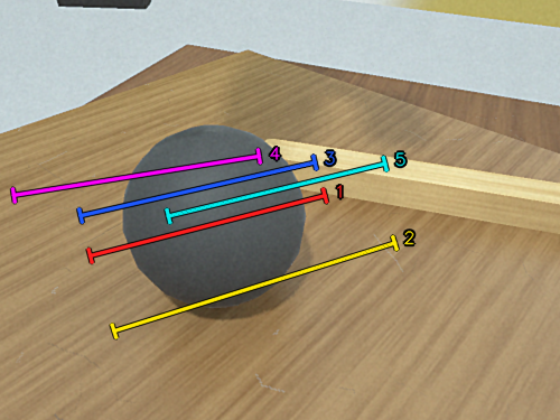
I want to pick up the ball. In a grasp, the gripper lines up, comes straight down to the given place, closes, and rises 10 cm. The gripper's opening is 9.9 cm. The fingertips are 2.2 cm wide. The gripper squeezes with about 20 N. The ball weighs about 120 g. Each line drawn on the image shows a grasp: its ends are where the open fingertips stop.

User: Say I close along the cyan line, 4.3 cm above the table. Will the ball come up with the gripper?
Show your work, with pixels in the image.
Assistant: Open fingertips: (168, 216) and (384, 163)
Way in: a finger hits the ball at (155, 158).
Answer: No.
